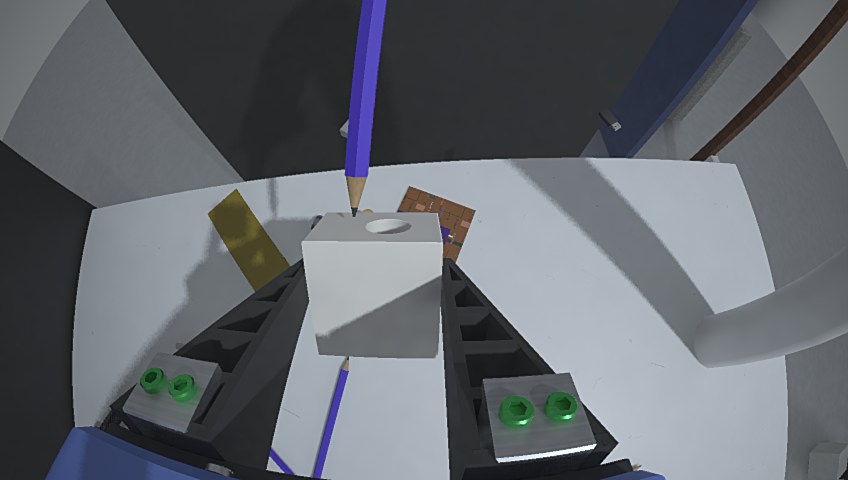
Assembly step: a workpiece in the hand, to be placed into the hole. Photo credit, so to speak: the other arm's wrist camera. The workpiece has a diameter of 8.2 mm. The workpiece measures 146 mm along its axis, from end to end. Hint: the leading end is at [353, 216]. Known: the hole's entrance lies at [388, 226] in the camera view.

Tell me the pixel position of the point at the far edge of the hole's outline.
[387, 219]

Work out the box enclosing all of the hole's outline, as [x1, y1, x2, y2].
[366, 219, 410, 233]

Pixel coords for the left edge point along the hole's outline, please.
[366, 226]

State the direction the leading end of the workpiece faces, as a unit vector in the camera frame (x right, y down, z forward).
[-0.11, 0.94, 0.33]

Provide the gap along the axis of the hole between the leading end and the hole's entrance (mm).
3.3 mm

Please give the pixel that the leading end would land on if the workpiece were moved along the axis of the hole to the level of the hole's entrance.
[354, 226]

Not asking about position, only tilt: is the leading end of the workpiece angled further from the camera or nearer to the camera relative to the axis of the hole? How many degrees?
Nearer, 1°

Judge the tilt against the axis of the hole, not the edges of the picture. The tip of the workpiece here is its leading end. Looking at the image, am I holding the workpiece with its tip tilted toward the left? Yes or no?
Yes
